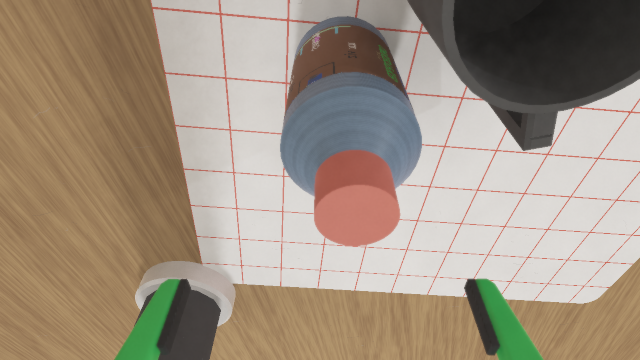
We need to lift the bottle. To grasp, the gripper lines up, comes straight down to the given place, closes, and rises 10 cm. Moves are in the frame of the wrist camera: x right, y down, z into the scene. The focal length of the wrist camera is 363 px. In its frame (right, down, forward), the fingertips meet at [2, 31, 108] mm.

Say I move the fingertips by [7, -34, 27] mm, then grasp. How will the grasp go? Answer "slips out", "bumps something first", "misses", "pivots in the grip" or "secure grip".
secure grip

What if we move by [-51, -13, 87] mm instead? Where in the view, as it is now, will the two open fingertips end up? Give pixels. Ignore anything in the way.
[152, 213] and [304, 212]

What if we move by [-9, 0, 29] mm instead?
[194, 261] and [410, 260]
